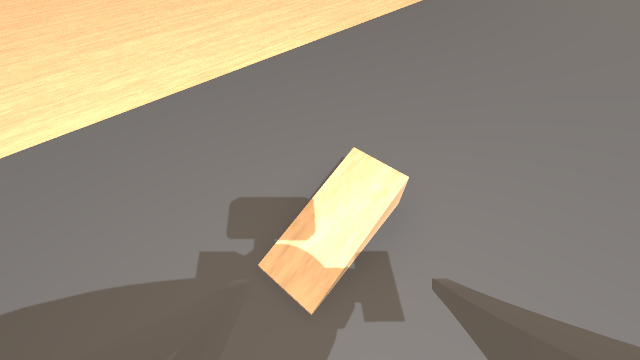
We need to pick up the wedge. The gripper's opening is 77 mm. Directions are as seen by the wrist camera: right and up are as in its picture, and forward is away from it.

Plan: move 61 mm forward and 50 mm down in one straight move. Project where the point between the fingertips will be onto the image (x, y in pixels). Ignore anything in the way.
(333, 324)

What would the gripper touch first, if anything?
The table

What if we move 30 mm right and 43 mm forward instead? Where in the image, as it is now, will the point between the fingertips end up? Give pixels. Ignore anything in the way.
(386, 255)

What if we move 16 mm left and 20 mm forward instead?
(305, 268)

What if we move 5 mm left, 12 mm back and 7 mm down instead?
(331, 313)

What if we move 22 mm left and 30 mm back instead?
(280, 320)

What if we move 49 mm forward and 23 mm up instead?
(335, 214)

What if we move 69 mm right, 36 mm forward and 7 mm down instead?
(460, 271)

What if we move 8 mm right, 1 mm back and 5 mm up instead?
(360, 273)

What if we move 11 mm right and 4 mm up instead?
(367, 273)
